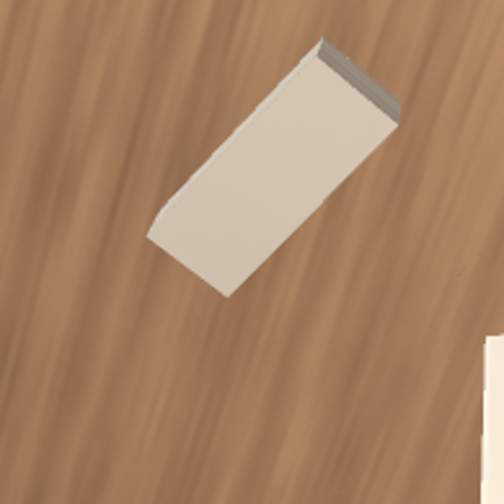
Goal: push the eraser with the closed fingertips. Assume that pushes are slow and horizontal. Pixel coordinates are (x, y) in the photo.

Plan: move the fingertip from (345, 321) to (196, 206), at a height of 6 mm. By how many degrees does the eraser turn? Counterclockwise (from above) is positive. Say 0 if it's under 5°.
-49
